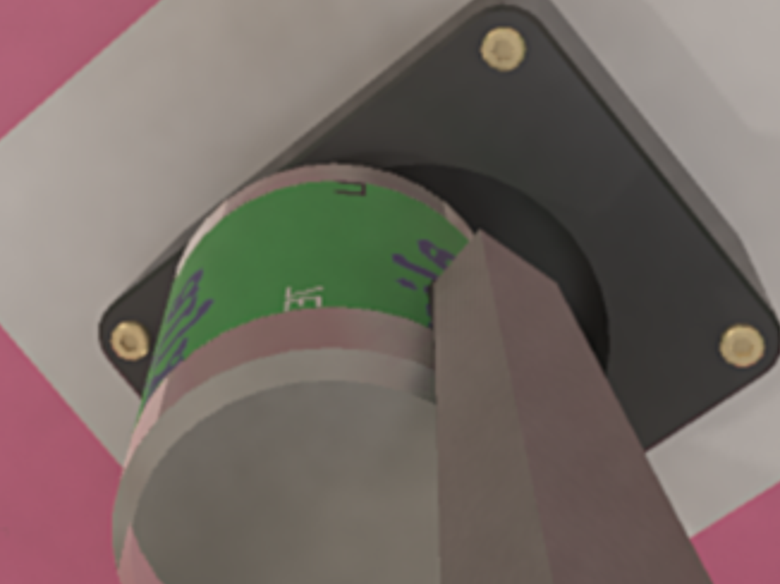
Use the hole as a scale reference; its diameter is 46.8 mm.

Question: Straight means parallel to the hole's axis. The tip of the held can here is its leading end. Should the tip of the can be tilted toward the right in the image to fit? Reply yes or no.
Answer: yes
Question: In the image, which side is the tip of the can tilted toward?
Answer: Left
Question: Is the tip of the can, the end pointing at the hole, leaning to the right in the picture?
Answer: No
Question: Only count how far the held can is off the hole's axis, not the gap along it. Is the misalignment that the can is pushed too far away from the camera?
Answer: No
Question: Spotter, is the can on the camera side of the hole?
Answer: Yes
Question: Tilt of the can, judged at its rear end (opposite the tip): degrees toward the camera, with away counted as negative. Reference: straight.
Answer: -4°
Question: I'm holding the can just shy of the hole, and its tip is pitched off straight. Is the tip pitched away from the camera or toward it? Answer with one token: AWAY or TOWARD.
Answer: TOWARD
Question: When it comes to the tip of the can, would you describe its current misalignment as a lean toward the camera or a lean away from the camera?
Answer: Toward
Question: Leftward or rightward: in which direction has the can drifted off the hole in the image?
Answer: Leftward
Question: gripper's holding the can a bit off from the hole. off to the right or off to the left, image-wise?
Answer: to the left
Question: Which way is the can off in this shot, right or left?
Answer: It's off to the left.
